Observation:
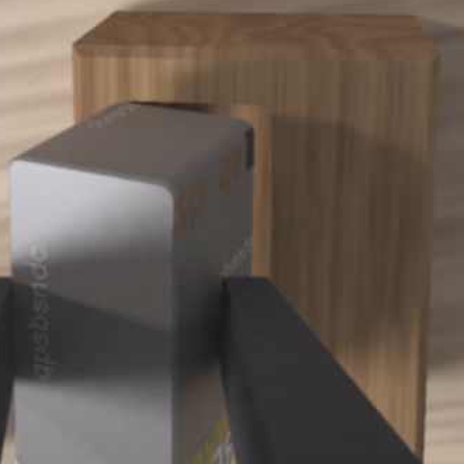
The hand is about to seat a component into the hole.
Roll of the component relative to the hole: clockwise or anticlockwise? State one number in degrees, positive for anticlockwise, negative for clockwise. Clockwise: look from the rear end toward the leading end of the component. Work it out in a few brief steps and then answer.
Across its leading end, its midline runs from (113, 255) to (249, 285)
Matched to the hole, that would run from (113, 256) to (249, 284)
So it's rolled about 1° clockwise
=> -1
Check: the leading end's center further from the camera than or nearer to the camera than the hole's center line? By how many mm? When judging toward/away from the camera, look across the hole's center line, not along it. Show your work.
Leading end at (178, 269), hole at (194, 256)
Gap along the axis ≈ 8.9 mm
Pushed straight in, it lands at (187, 242)
Its miss has a component of 11.3 px nearer to the camera
Scale that way ≈ 6.54 px/mm
Offset = 11.3 / 6.54 = 1.7 mm
=> 1.7 mm nearer
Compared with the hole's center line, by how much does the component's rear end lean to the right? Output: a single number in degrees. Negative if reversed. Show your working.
Leading end at (178, 269)
20 mm back along its center line: (108, 343)
If it were straight, that would be at (153, 349)
The difference has a component of 45.7 px to the left
At about 9.04 px/mm, that's 45.7 / 9.04 = 5.1 mm
Its rear end leans asin(5.1 / 20) = 15° that way, so its leading end points to the right
=> -15
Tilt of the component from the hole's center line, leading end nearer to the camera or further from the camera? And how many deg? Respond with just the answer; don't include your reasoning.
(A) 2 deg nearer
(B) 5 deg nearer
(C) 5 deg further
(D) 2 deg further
B
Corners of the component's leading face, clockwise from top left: (112, 103), (252, 122), (245, 438), (114, 398)
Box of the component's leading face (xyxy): [112, 103, 252, 438]
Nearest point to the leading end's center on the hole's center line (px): (185, 285)
